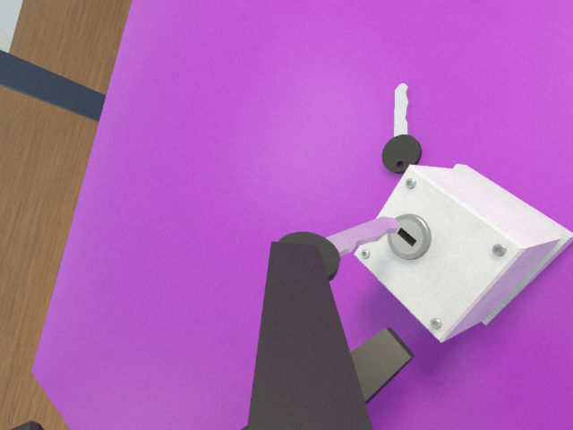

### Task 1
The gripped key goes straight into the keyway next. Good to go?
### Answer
Not yet. Tilt the gripped key's tail end 12° toward the top of the picture and 13° to the near side, pivoting on its tip. Move the gripped key 6.0 mm toward the bottom of the picture and 1.2 mm to the far side. Then push it straight in.
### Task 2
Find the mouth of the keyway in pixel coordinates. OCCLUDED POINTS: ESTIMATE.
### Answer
x=406, y=236
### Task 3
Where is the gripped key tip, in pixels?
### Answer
x=394, y=222
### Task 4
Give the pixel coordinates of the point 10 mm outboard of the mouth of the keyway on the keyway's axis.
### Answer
x=392, y=238
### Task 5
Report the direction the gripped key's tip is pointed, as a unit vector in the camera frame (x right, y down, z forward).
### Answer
[0.84, -0.27, 0.48]
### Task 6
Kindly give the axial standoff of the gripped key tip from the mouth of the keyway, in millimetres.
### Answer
9.0 mm
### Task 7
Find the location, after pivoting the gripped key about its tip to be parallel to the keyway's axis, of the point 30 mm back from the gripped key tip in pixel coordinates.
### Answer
x=344, y=226
